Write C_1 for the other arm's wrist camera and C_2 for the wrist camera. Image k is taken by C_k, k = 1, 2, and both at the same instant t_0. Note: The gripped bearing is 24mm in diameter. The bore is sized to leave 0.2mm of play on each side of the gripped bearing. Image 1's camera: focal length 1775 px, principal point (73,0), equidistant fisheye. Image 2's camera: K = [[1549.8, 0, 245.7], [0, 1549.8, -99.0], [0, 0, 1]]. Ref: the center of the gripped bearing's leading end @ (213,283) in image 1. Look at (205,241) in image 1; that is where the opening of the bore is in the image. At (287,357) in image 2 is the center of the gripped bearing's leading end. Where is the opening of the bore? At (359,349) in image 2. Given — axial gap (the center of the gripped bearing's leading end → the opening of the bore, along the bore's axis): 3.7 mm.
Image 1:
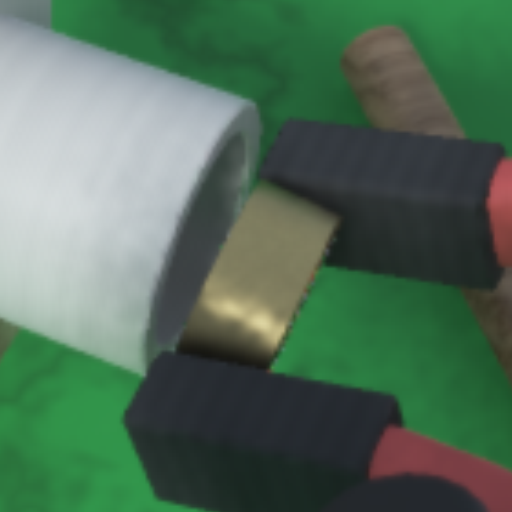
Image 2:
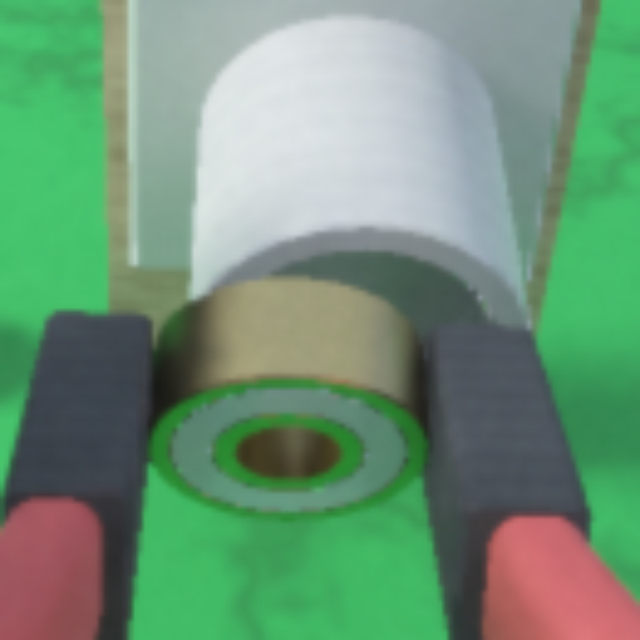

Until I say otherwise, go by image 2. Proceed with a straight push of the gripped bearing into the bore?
No. Swing the gripped bearing's tail end 9° closer to the camera, pivoting on its leading end. Shift the gripped bearing 6.5 mm right and 3.4 mm farther from the camera. Then slide it straight in.
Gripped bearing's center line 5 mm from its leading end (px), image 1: (257,304)
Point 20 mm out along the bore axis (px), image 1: (379,306)
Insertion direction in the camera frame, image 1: [-0.90, -0.31, 0.32]
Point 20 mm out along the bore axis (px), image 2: (370,542)
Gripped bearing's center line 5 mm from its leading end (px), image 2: (288,408)
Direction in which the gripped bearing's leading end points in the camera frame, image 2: [0.02, -0.66, 0.75]
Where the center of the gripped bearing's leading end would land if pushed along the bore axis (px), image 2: (287,325)
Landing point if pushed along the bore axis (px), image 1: (180,271)
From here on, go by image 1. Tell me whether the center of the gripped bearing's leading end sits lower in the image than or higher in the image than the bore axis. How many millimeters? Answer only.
Lower, 3.9 mm
